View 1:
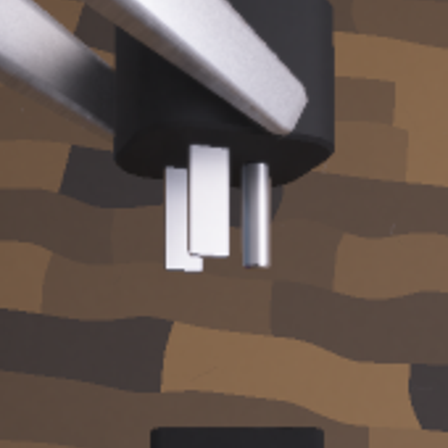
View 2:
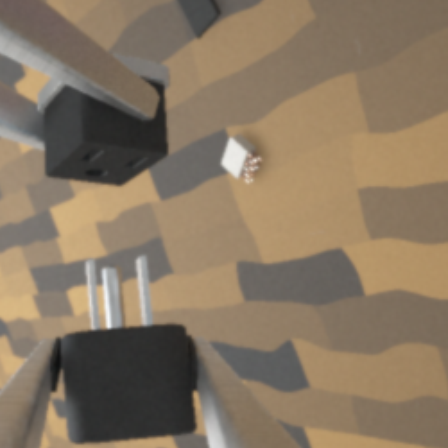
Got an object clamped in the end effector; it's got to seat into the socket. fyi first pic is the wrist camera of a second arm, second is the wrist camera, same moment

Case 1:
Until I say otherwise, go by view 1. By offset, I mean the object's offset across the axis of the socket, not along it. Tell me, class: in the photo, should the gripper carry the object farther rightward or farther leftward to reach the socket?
It should carry it farther rightward.
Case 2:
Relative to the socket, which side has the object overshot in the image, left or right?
Left
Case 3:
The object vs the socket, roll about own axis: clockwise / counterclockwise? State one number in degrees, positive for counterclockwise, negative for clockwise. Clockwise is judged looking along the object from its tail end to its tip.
+22
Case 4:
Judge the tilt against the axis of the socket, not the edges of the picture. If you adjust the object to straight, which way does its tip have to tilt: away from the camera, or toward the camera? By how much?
Away from the camera, 3 degrees
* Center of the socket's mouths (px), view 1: (237, 427)
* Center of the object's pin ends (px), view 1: (223, 267)
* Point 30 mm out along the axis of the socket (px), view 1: (237, 248)
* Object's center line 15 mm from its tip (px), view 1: (223, 179)
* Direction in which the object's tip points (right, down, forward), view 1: [0.01, 1.00, -0.07]
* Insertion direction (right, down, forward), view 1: [0.00, 1.00, -0.02]
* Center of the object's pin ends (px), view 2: (113, 262)
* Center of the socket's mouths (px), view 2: (104, 166)
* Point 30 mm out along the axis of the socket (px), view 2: (109, 277)
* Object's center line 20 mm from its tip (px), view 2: (120, 341)
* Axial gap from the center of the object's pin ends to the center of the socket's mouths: 26.8 mm
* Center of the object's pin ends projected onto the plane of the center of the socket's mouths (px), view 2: (109, 163)
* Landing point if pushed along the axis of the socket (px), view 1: (223, 427)
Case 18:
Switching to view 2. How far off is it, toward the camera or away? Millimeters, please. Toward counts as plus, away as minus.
+1.9 mm
